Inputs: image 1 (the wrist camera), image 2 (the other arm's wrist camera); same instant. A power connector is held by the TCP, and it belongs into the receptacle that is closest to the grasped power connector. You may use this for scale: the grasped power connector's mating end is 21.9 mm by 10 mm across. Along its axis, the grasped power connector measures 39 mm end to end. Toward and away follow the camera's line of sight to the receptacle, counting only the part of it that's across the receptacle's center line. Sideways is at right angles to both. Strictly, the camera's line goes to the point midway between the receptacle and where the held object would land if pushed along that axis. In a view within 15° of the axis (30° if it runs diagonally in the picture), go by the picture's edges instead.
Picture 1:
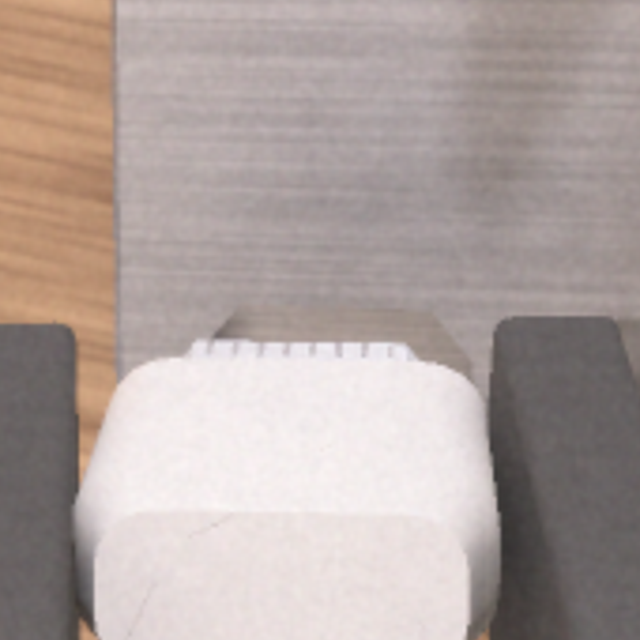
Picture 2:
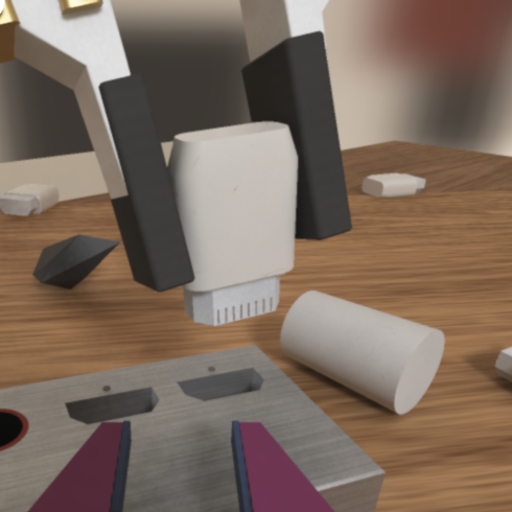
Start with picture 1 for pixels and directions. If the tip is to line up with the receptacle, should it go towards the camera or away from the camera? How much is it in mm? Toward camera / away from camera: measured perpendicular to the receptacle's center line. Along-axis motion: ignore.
Away, 3 mm
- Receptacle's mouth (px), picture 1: [334, 369]
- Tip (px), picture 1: [300, 406]
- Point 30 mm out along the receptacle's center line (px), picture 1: [287, 482]
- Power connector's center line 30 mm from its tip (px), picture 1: [285, 544]
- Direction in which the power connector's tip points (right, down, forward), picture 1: [0.08, -0.29, 0.95]
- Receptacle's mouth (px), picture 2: [223, 384]
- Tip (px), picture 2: [235, 310]
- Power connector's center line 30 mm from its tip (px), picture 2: [232, 179]
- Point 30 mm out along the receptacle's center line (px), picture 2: [231, 276]
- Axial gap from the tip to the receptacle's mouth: 23 mm
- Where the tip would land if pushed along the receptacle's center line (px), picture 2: [229, 391]
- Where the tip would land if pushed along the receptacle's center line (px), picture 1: [335, 327]
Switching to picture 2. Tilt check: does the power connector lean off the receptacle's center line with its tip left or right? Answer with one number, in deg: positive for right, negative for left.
4.9
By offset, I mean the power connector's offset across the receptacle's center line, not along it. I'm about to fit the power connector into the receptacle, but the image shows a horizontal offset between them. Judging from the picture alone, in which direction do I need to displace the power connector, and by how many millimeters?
Left, 2 mm.
